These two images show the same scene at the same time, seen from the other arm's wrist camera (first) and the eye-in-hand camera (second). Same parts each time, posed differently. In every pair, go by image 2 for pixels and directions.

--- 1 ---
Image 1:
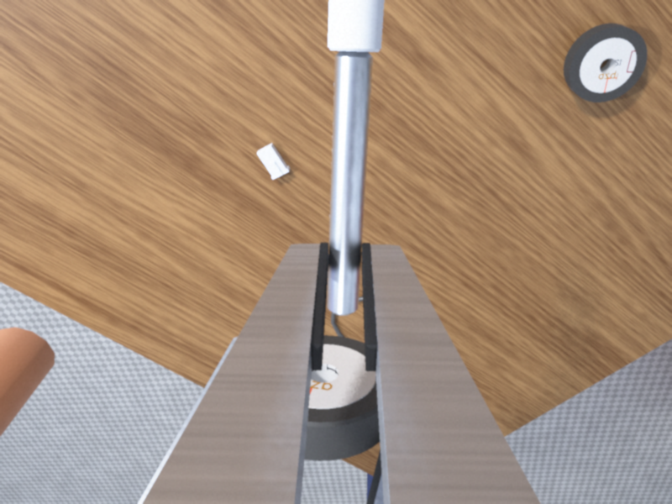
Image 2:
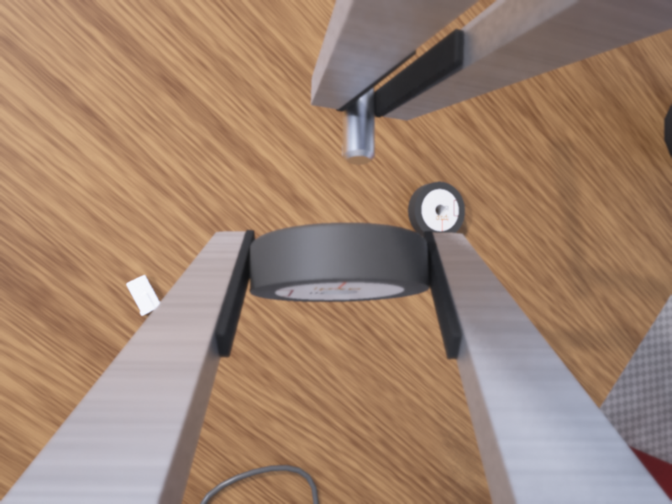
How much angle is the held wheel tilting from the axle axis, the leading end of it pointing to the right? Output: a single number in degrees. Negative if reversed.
-1.8

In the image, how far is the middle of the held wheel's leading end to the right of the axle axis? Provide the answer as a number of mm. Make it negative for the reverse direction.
-5.1

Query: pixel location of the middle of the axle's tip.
(358, 160)

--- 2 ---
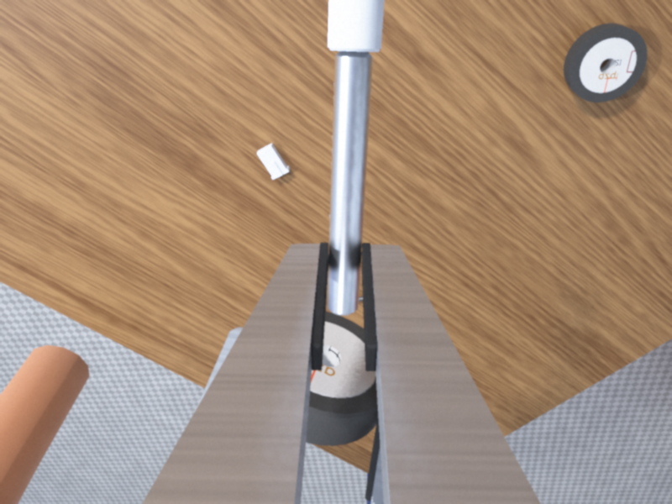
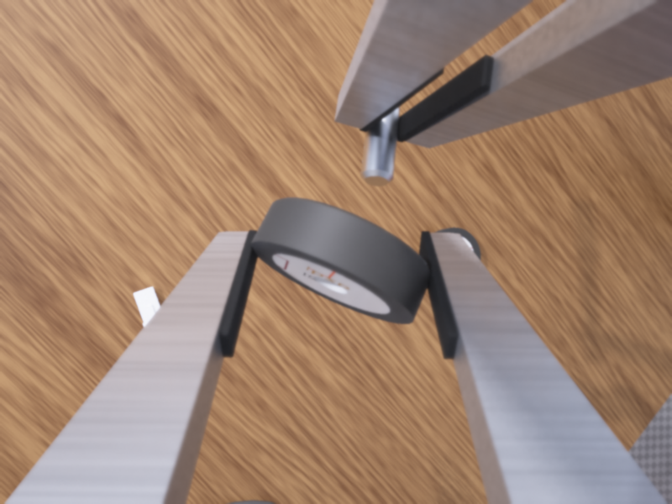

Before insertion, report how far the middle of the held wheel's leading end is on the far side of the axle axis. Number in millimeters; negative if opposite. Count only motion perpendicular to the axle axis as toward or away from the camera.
1.3

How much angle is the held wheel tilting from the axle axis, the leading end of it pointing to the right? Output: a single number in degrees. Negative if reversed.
17.7

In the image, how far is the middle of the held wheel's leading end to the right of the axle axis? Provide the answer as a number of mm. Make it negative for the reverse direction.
-4.7

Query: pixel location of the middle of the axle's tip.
(376, 181)

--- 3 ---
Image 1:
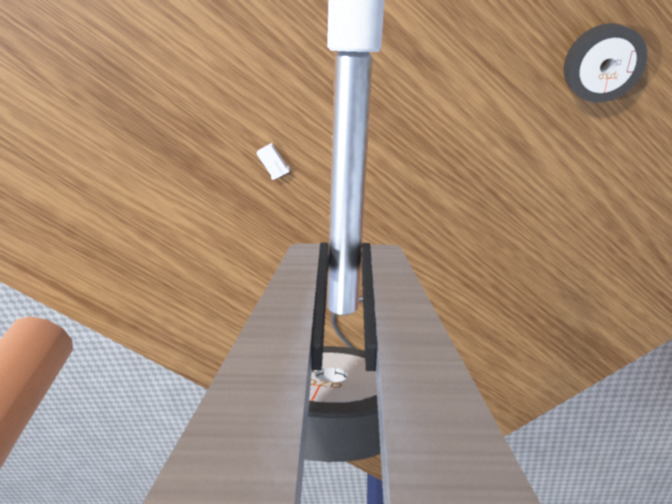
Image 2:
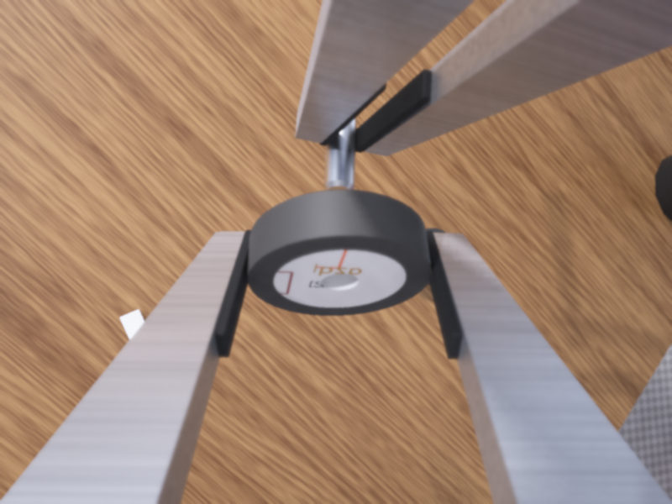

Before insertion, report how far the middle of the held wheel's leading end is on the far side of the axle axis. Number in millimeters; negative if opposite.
-7.0

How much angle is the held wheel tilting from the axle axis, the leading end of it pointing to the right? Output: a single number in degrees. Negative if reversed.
-4.4

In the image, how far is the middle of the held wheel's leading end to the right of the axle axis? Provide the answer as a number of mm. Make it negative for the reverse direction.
0.2

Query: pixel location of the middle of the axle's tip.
(338, 190)

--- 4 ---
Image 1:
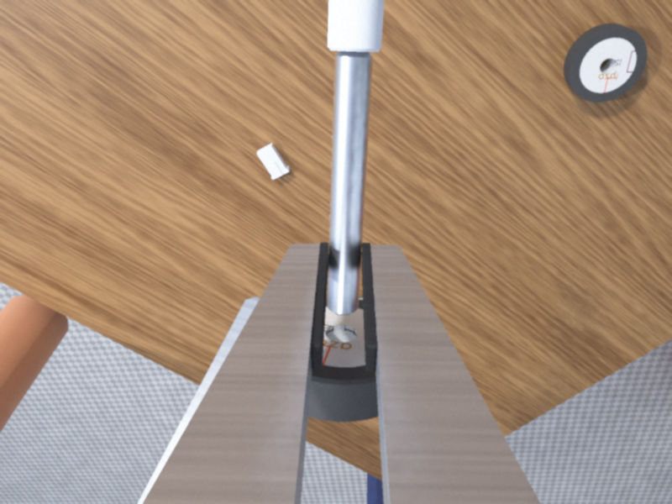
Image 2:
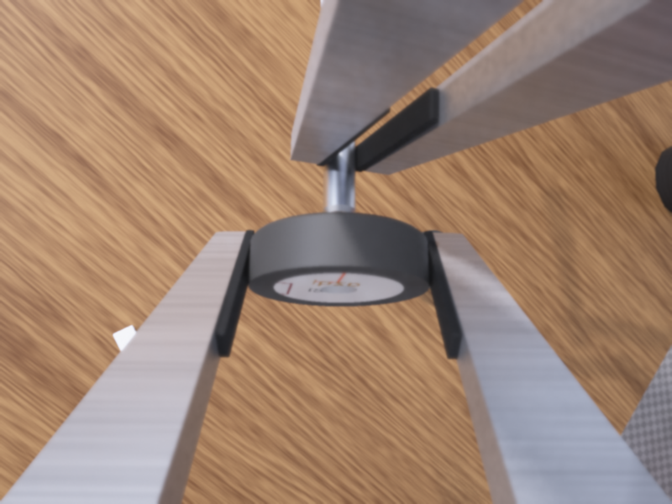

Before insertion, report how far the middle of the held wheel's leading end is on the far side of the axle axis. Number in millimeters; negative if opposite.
0.0

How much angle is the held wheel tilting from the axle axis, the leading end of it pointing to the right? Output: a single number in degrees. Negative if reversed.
0.0

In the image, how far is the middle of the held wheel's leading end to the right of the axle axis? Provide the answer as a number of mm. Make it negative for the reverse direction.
0.0

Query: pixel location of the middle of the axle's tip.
(339, 215)
